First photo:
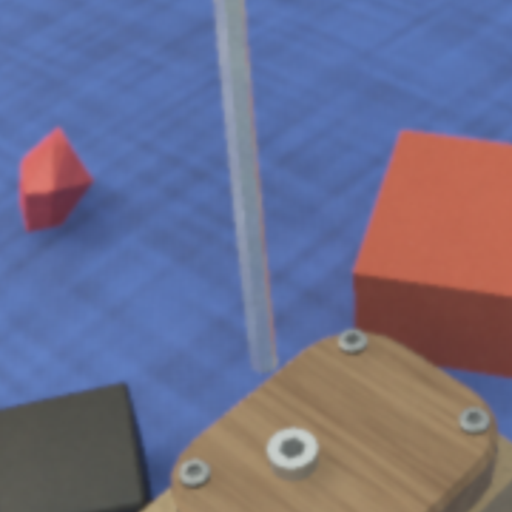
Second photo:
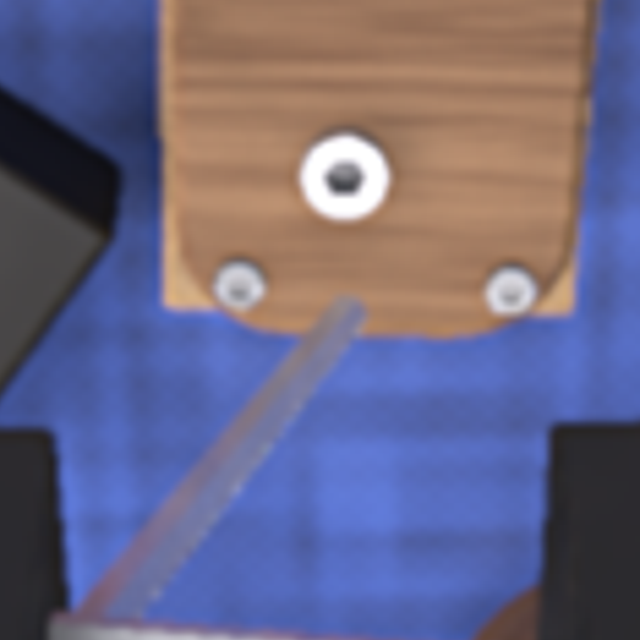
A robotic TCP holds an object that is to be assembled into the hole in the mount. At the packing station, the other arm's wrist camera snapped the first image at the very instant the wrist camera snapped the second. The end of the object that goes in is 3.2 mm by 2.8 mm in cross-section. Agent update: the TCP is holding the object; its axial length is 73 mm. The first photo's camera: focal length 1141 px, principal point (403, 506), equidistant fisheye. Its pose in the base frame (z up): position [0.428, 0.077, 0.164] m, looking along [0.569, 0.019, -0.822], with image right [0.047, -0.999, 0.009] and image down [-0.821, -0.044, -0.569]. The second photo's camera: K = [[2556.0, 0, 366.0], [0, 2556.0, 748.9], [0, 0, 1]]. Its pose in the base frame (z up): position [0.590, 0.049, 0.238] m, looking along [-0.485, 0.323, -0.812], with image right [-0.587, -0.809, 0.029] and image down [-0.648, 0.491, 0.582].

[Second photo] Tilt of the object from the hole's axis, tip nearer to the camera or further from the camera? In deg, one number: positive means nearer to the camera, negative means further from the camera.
-13
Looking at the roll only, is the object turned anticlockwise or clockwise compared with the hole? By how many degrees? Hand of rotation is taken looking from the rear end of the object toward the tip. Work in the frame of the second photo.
Can't tell exactly from this view: probably between 9° clockwise and 23° anticlockwise. A closer look or another angle would help.
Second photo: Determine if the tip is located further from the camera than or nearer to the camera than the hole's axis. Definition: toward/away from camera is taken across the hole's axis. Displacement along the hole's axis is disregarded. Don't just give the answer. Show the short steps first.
The second photo: tip at (348, 313), hole at (344, 178)
The first photo: tip at (264, 367), hole at (292, 447)
Let g be the gap along the axis, d the offset away from the second photo's camera, and s the offset to the right in the second photo
s ≈ -0.3 mm
In the second photo it looks 10.0 mm out along the axis: 0.39 g + 0.92 d = 10.0
In the first photo it looks 10.0 mm out along the axis: 0.61 g - 0.56 d - 0.55 s = 10.0
Solving: g = 18.8 mm, d = 2.9 mm
Answer: Further
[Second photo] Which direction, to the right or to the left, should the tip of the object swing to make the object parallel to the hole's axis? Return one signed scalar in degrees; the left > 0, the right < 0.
12
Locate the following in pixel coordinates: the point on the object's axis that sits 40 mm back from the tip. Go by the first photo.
(232, 43)
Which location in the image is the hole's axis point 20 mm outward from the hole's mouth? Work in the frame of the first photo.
(281, 346)
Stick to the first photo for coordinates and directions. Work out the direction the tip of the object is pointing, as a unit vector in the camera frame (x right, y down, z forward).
[0.03, 0.79, 0.62]
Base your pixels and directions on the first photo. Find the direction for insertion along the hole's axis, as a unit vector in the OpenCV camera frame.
[-0.01, 0.57, 0.82]
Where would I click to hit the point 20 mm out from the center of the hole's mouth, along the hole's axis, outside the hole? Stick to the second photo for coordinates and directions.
(350, 285)
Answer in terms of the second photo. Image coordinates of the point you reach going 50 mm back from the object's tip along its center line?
(186, 516)
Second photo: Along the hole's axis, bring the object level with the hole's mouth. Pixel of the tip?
(343, 212)
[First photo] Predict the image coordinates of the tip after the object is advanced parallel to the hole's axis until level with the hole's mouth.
(276, 461)
